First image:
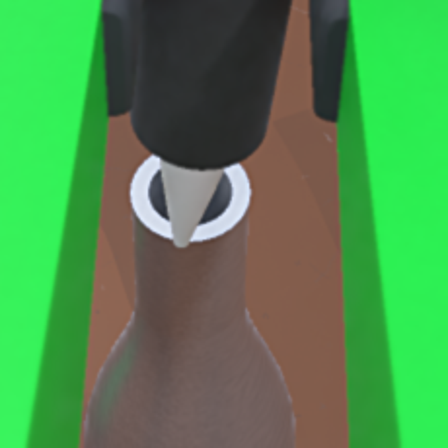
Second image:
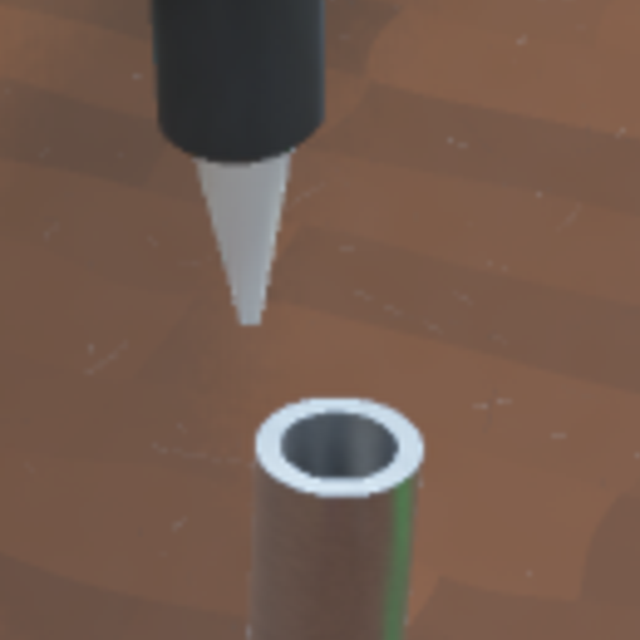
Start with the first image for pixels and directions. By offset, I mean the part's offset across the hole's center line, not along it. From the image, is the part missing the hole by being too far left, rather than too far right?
Yes
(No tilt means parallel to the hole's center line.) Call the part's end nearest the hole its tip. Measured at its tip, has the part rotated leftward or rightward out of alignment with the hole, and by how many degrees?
Leftward, 5°
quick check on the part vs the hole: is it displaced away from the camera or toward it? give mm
toward the camera, 11.3 mm
